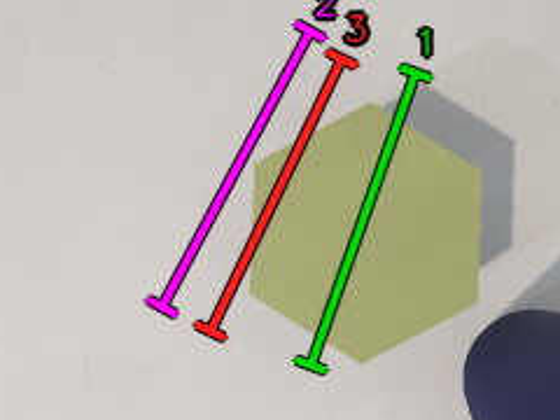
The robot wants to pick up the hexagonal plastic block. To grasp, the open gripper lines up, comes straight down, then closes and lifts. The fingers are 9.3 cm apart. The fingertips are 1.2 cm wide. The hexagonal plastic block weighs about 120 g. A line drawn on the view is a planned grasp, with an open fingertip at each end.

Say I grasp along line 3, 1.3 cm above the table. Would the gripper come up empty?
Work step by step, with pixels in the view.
Open fingertips: (210, 331) and (341, 59)
Way in: clear.
The fingers overlap it by 3.1 cm from their tips.
They meet a corner or a slope.
That's too steep for friction to hold.
Answer: Yes.
